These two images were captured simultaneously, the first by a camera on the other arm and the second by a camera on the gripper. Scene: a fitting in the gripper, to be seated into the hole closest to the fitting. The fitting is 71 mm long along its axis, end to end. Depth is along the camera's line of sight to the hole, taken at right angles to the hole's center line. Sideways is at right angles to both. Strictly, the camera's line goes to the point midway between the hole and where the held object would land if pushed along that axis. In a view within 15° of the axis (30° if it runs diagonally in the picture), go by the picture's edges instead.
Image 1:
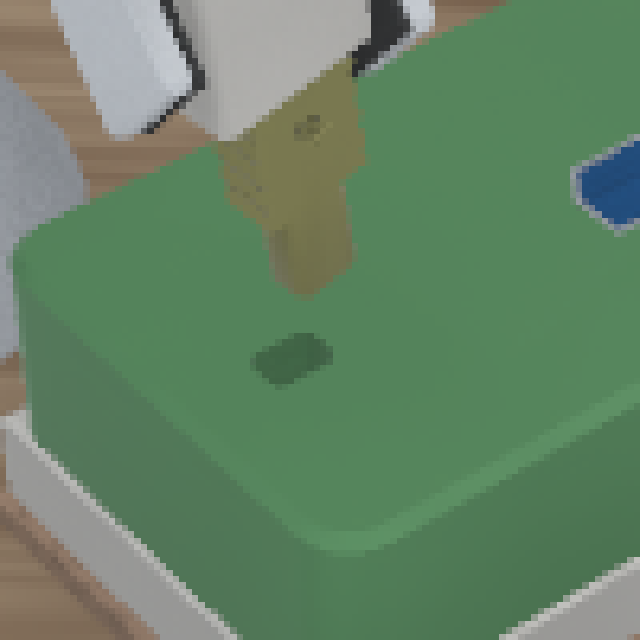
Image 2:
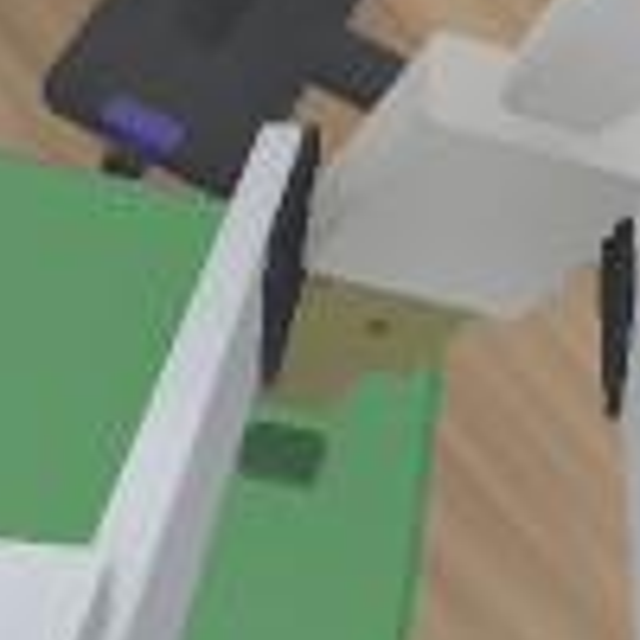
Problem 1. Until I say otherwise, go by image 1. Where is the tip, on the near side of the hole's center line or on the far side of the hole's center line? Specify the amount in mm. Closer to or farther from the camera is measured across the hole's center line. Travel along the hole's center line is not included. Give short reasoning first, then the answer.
Image 1: tip at [314, 267], hole at [292, 358]
Image 2: tip at [293, 381], hole at [282, 454]
Let g be the gap along the axis, d the offset away from image 1's camera, and s the offset to the right in image 1
s ≈ 2.3 mm
In image 1 it looks 8.7 mm out along the axis: 0.75 g + 0.66 d = 8.7
In image 2 it looks 5.9 mm out along the axis: 0.37 g - 0.87 d + 0.34 s = 5.9
Solving: g = 12.2 mm, d = -0.7 mm
Answer: Near side, 0.7 mm

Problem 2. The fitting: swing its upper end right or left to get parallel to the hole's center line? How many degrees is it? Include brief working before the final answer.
Tip at [314, 267]
30 mm back along its center line: [270, 37]
If it were straight, that would be at [310, 2]
The difference has a component of 41.3 px left
At about 11.39 px/mm, that's 41.3 / 11.39 = 3.6 mm
Its upper end leans asin(3.6 / 30) = 7° that way, so its tip points right
Answer: Right, 7 degrees

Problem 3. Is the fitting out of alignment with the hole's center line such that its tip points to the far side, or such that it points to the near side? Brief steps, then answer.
Tip at [314, 267]
30 mm back along its center line: [270, 37]
If it were straight, that would be at [310, 2]
The difference has a component of 29.6 px to the near side
At about 6.78 px/mm, that's 29.6 / 6.78 = 4.4 mm
Its upper end leans asin(4.4 / 30) = 8° that way, so its tip points to the far side
Answer: Far side

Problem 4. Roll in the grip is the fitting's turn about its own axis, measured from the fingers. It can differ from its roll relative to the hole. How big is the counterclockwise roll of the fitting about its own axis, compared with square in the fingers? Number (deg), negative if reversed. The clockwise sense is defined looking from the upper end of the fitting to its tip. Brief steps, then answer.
Across its tip, its midline runs from [285, 290] to [343, 244]
Square in the fingers, that would run from [283, 288] to [345, 245]
So it's rolled about 3° counterclockwise
Answer: 3

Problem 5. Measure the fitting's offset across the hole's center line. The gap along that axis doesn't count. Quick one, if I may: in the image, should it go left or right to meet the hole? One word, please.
left

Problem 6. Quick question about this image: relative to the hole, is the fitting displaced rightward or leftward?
It's displaced rightward.
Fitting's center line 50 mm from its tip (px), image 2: [558, 102]
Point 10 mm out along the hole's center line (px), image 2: [301, 415]
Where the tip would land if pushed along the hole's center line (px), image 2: [270, 431]
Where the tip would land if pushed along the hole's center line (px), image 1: [316, 363]

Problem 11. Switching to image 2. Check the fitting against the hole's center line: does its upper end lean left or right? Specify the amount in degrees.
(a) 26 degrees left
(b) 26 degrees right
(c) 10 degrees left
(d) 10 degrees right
d

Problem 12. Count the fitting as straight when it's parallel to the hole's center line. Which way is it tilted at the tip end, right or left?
left
